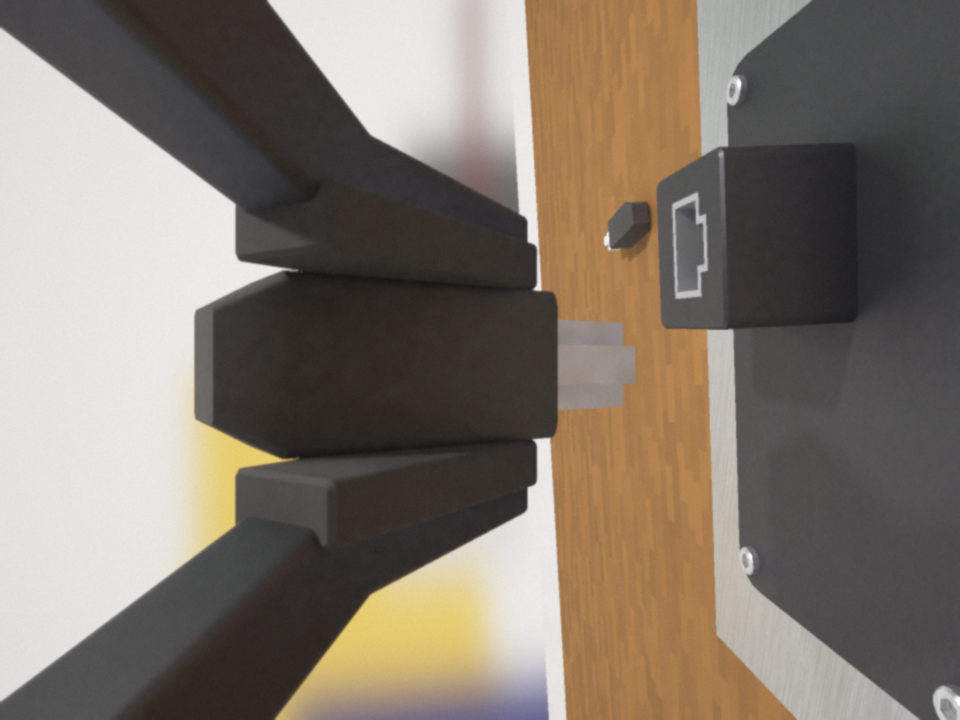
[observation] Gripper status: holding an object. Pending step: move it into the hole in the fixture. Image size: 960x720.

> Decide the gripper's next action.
Swing the object's back end 5° down in the image and 29° away from the camera, pivoting on its tip. Twist it 3° clockwise, as seen from its back end. Shift the object 16 mm up in the image. Then push it straight in.
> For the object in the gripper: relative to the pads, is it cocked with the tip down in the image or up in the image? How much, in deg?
0°
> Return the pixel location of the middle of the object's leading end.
(607, 364)
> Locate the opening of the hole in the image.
(686, 248)
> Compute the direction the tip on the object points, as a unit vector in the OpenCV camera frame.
[0.83, 0.00, 0.55]
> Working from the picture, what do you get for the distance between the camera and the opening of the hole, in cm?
10.0 cm
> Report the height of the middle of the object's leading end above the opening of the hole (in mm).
12 mm
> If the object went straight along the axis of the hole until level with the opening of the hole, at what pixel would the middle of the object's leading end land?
(691, 359)
